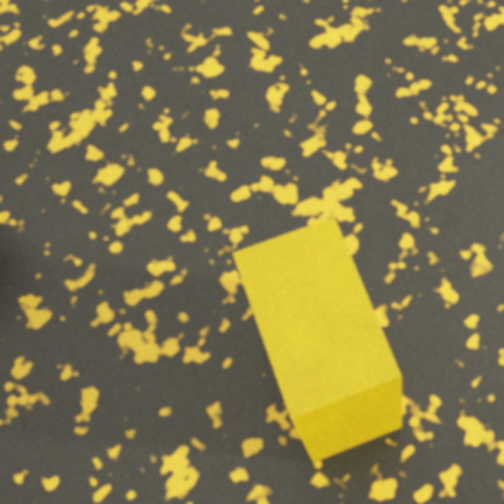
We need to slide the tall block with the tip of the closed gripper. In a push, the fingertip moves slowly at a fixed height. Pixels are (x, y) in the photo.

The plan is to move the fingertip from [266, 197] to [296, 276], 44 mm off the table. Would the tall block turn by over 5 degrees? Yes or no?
No
